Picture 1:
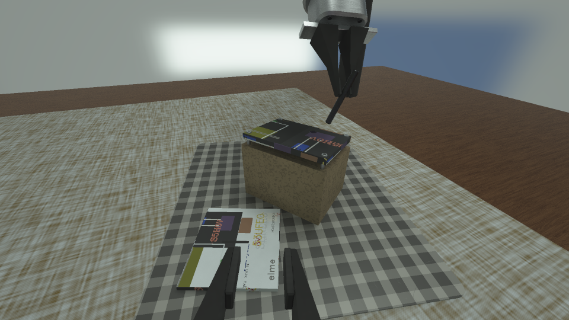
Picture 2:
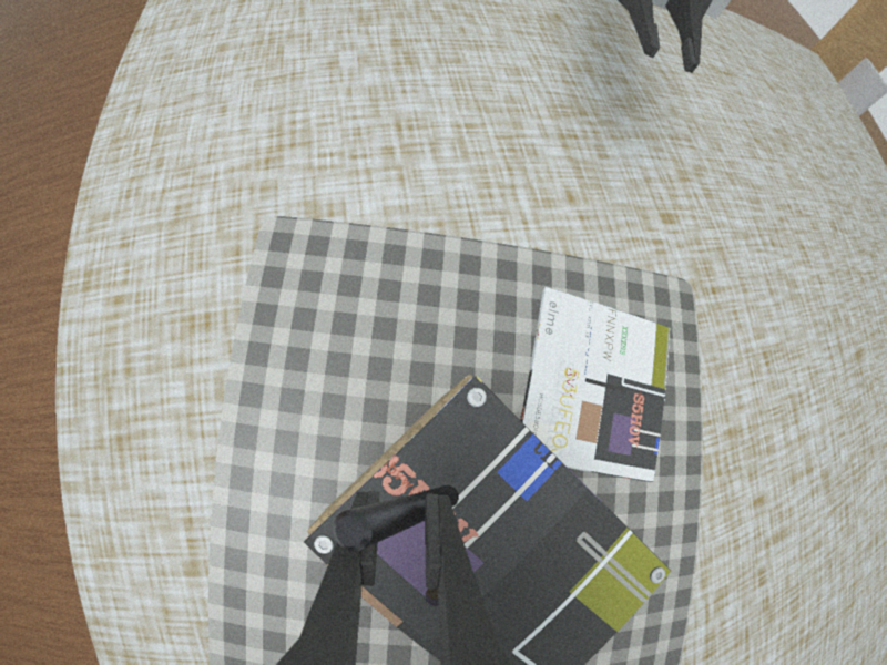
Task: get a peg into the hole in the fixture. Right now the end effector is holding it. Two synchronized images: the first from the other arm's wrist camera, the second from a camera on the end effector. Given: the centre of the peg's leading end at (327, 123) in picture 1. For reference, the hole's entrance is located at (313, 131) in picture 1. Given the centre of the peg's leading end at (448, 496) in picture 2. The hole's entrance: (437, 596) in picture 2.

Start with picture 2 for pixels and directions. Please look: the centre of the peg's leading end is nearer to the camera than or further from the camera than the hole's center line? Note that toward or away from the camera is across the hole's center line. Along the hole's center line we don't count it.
Nearer

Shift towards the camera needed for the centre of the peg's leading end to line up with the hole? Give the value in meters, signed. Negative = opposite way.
-0.0402

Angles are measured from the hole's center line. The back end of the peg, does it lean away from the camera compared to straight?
No

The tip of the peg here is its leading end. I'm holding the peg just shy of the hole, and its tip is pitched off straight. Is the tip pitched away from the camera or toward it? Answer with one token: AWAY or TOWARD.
AWAY

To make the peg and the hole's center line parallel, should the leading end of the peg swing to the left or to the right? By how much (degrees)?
Left, 18 degrees

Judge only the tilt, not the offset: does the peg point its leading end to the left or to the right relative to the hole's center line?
Right

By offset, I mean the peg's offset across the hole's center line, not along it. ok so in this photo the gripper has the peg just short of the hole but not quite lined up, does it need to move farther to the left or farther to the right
farther to the left
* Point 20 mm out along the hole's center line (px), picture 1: (315, 117)
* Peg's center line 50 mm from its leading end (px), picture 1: (350, 81)
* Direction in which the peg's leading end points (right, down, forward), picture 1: [-0.40, 0.82, 0.42]
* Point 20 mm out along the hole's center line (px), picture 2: (442, 619)
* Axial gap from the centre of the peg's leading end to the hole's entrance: 0.0265 m
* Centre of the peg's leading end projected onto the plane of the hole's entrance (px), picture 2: (440, 483)
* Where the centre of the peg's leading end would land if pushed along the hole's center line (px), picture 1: (324, 144)
